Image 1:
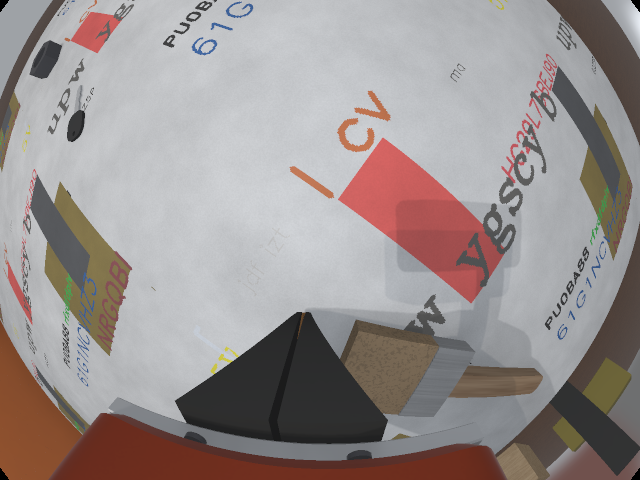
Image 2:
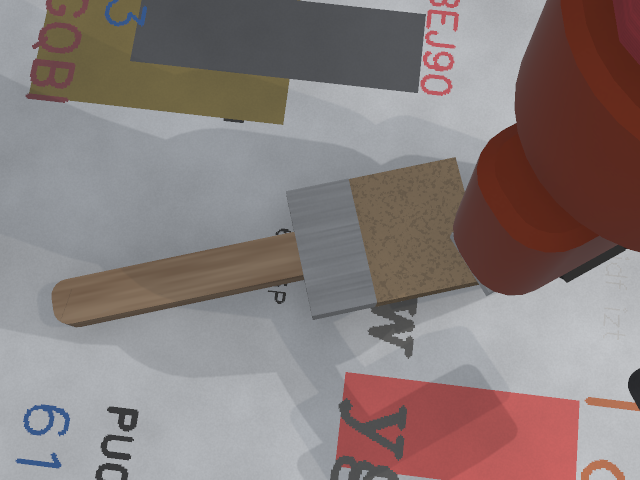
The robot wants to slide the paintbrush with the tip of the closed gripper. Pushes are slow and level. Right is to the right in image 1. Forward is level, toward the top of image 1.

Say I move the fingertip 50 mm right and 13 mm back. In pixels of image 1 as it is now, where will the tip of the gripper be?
(403, 341)

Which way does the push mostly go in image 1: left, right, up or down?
right

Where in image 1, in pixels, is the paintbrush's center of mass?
(444, 380)

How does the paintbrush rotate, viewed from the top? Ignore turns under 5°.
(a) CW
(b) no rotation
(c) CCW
a
